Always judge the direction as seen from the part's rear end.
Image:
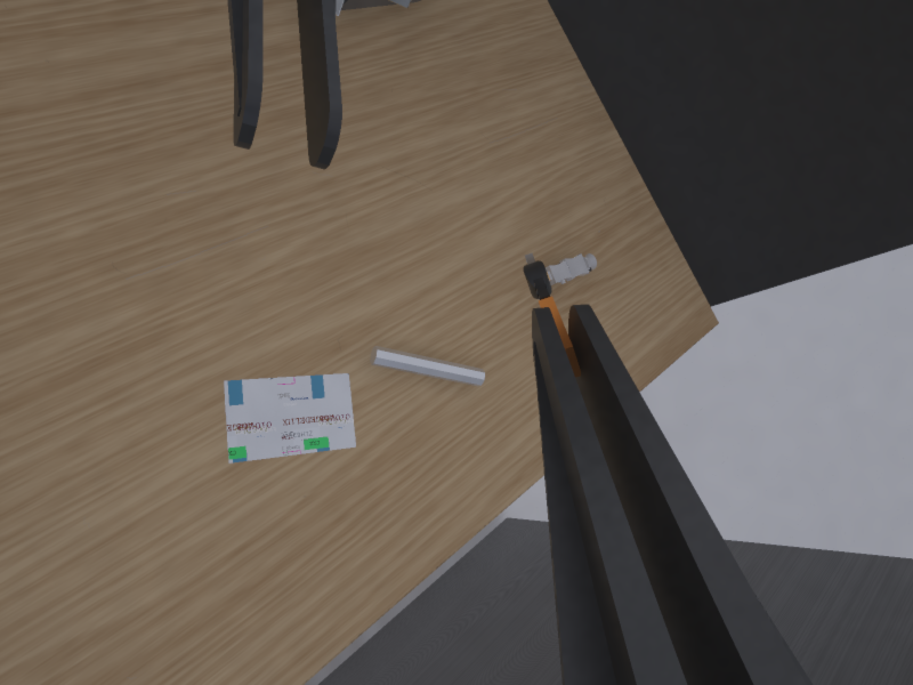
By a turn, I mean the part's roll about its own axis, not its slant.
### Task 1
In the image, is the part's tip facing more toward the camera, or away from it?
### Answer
Away
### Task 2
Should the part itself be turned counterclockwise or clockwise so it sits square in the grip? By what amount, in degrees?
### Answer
15° clockwise
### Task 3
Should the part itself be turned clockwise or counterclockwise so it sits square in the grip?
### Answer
Clockwise
